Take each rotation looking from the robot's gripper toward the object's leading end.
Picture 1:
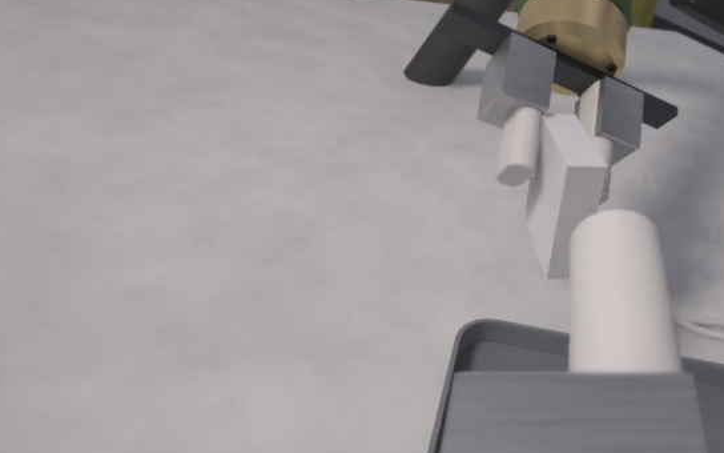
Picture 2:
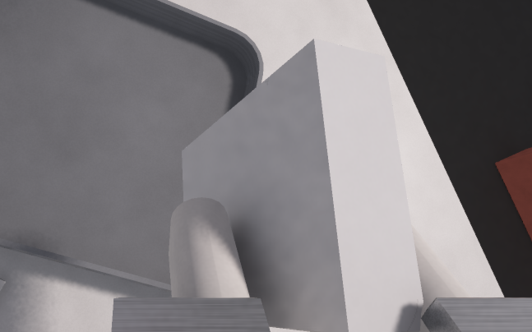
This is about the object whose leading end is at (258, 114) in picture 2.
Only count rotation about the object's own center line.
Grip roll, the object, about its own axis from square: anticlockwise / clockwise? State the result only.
clockwise
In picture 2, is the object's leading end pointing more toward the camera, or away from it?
away
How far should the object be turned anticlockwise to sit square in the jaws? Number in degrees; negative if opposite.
19
